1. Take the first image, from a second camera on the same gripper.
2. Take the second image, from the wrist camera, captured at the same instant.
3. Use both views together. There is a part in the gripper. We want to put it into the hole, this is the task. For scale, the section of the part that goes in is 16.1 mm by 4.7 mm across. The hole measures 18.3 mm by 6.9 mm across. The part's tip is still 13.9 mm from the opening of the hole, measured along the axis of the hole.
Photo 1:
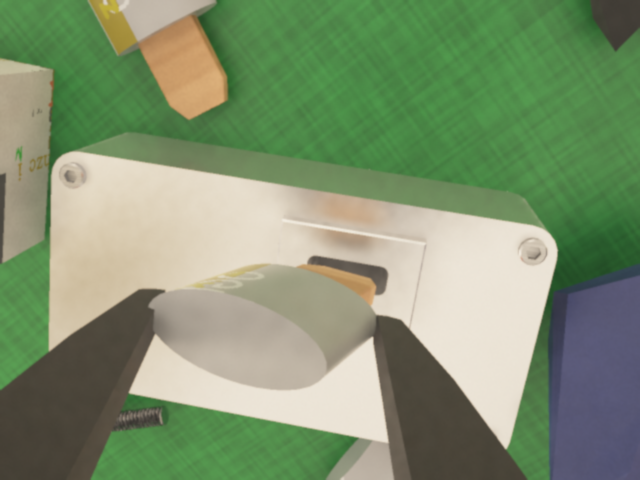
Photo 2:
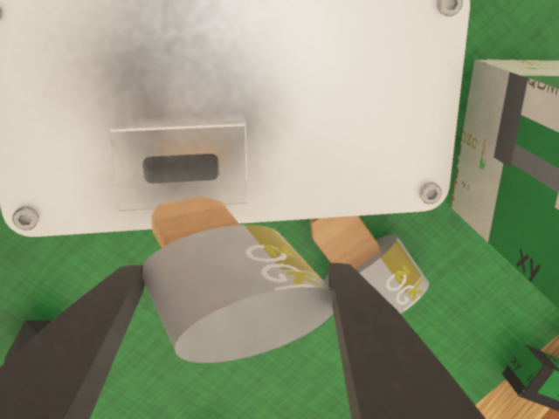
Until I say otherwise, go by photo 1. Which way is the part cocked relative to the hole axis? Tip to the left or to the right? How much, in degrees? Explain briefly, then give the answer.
Tip at (345, 279)
30 mm back along its center line: (277, 314)
If it were straight, that would be at (328, 345)
The difference has a component of 56.9 px to the left
At about 6.26 px/mm, that's 56.9 / 6.26 = 9.1 mm
Its tail end leans asin(9.1 / 30) = 18° that way, so its tip points to the right
So: 18° right
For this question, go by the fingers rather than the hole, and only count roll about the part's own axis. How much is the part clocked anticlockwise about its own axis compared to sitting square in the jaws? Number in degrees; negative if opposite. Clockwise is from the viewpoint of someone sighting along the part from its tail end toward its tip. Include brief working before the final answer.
Across its tip, its midline runs from (343, 287) to (346, 272)
Square in the fingers, that would run from (344, 287) to (346, 272)
So it's rolled about 2° clockwise
So: -2
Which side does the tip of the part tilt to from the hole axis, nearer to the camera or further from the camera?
Further
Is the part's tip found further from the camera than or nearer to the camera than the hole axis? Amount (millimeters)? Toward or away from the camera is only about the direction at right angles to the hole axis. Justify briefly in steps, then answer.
Photo 1: tip at (345, 279), hole at (346, 275)
Photo 2: tip at (181, 206), hole at (181, 168)
Let g be the gap along the axis, d the offset away from photo 1's camera, and s the offset to the right in photo 1
s ≈ 0.0 mm
In photo 1 it looks 0.9 mm out along the axis: 0.35 g + 0.94 d = 0.9
In photo 2 it looks 8.5 mm out along the axis: 0.33 g - 0.95 d = 8.5
Solving: g = 13.8 mm, d = -4.2 mm
So: 4.2 mm nearer
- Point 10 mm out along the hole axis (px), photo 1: (342, 291)
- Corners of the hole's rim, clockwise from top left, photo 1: (308, 254), (389, 267), (384, 296), (304, 282)
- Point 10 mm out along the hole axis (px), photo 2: (181, 182)
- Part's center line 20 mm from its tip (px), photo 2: (211, 251)
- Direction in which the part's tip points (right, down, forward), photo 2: [-0.43, -0.44, 0.79]
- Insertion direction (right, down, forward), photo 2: [-0.14, -0.38, 0.91]
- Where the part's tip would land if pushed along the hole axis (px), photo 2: (181, 184)
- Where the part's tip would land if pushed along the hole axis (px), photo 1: (350, 258)
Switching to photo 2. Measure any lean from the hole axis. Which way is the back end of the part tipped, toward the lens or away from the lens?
Away from the lens
